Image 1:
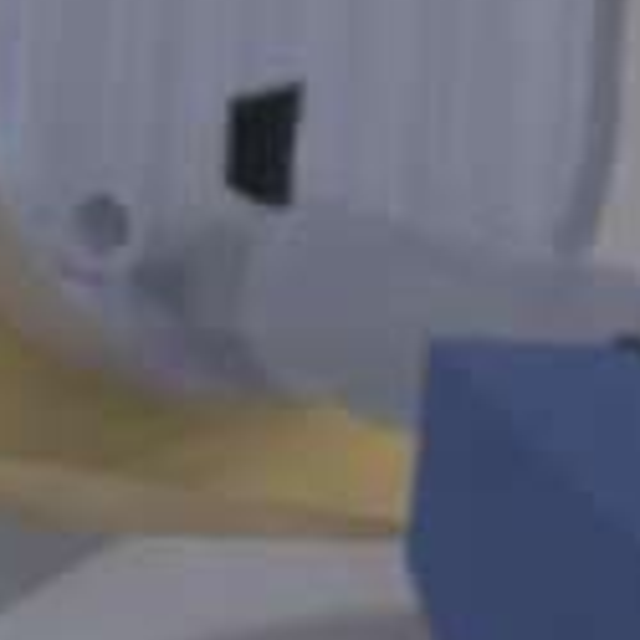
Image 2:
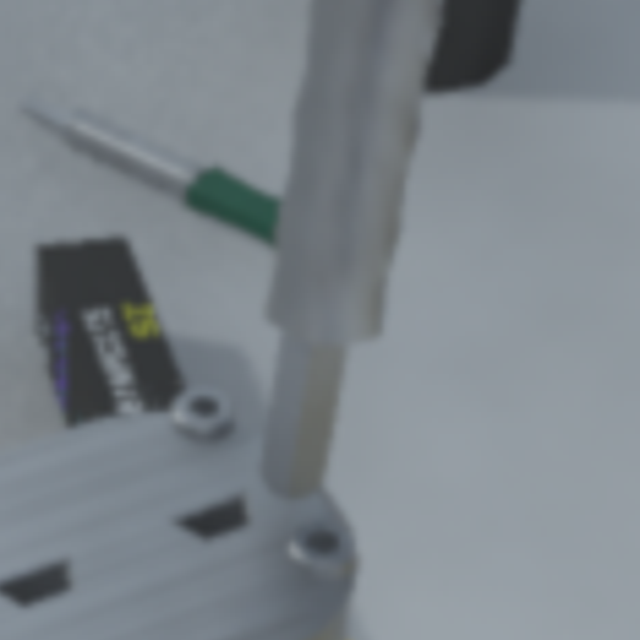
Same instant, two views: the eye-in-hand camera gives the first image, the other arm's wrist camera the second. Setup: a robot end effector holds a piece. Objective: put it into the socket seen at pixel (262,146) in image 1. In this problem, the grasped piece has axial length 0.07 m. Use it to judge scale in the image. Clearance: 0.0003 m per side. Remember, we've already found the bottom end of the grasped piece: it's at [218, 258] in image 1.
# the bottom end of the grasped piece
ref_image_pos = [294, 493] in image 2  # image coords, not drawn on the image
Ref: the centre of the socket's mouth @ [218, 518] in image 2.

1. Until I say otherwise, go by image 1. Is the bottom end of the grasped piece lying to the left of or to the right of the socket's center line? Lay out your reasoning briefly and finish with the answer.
Tip at [218, 258], socket at [262, 146]
Gap along the axis ≈ 1.7 mm
Pushed straight in, it lands at [210, 261]
Its miss has a component of 61.1 px left
Scale that way ≈ 23.94 px/mm
Offset = 61.1 / 23.94 = 2.6 mm
=> Left
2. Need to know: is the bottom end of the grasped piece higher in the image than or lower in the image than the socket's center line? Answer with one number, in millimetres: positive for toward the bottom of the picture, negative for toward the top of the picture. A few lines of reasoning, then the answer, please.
Tip at [218, 258], socket at [262, 146]
Gap along the axis ≈ 1.7 mm
Pushed straight in, it lands at [210, 261]
Its miss has a component of 114.5 px toward the bottom of the picture
Scale that way ≈ 23.58 px/mm
Offset = 114.5 / 23.58 = 4.9 mm
=> 4.9
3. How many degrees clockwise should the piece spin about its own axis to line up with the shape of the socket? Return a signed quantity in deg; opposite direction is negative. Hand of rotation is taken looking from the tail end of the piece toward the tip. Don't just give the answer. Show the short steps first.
Across its tip, its midline runs from [213, 295] to [222, 221]
Matched to the socket, that would run from [213, 295] to [223, 222]
So it's rolled about 1° counterclockwise
=> 1
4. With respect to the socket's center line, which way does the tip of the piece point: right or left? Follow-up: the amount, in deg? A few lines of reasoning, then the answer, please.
Tip at [218, 258]
20 mm back along its center line: [408, 322]
If it were straight, that would be at [328, 216]
The difference has a component of 74.8 px right
At about 28.31 px/mm, that's 74.8 / 28.31 = 2.6 mm
Its tail end leans asin(2.6 / 20) = 7° that way, so its tip points left
=> 7 deg left
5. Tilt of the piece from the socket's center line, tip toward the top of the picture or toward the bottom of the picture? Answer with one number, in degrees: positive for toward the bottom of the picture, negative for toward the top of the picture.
-11
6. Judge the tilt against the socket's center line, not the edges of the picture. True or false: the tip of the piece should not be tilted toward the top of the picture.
True
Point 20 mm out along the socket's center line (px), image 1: [377, 88]
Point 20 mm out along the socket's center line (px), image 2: [238, 291]
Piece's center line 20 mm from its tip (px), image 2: [338, 230]
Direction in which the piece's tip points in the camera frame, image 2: [-0.14, 0.80, 0.59]
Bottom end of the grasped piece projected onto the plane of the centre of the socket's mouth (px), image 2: [292, 510]
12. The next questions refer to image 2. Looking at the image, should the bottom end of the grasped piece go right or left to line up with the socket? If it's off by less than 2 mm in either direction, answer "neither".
Left
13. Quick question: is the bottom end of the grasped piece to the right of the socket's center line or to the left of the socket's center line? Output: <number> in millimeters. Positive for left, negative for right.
-5.2
